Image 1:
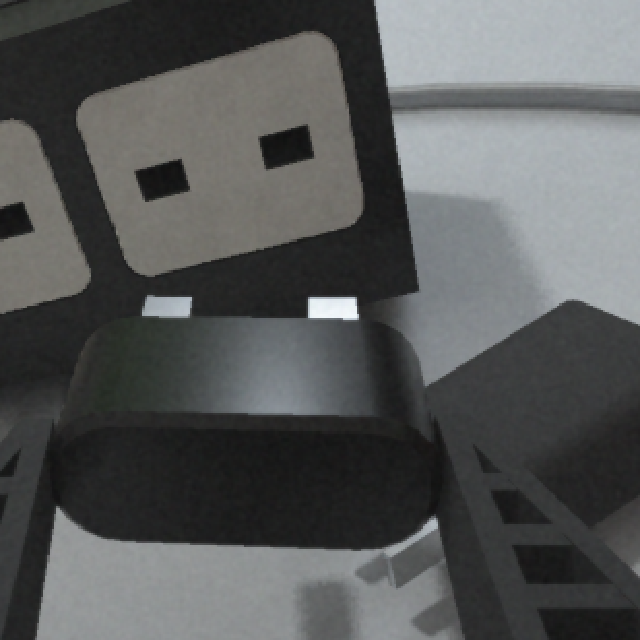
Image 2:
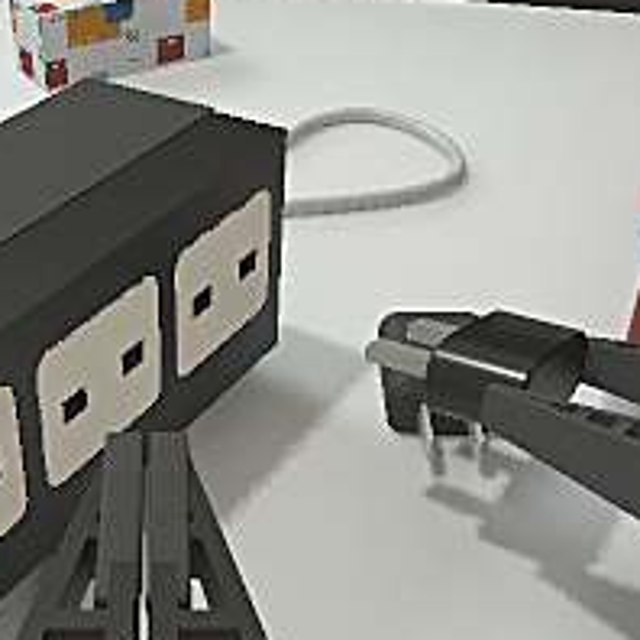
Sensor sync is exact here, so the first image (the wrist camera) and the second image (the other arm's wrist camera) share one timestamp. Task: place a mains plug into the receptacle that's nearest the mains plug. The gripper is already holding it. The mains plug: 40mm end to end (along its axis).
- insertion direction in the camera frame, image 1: [0.05, -0.62, 0.78]
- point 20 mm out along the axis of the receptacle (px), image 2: (294, 304)
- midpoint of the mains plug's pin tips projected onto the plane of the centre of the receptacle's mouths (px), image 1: (240, 171)
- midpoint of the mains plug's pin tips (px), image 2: (392, 337)
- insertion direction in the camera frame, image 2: [-0.83, -0.34, 0.45]
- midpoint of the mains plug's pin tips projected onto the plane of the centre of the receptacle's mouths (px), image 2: (230, 286)

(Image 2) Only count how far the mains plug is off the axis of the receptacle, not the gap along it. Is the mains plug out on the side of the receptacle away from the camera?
Yes
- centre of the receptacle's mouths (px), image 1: (223, 164)

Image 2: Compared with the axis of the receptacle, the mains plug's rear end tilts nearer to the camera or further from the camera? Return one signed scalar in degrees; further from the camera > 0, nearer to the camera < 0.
-4

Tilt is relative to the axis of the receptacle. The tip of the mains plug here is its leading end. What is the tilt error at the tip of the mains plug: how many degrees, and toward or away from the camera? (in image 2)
4° away from the camera
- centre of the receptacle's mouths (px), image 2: (225, 282)
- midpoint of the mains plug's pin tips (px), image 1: (249, 309)
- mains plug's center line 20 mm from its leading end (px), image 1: (245, 386)

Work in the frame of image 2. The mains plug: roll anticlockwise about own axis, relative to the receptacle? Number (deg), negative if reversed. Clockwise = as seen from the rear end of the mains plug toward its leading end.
-14
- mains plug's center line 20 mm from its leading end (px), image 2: (470, 359)

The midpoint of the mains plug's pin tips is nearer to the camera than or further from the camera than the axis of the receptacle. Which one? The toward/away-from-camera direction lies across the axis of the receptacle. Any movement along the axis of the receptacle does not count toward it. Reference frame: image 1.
further

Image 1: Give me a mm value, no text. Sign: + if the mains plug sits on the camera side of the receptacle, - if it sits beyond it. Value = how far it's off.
-1.6
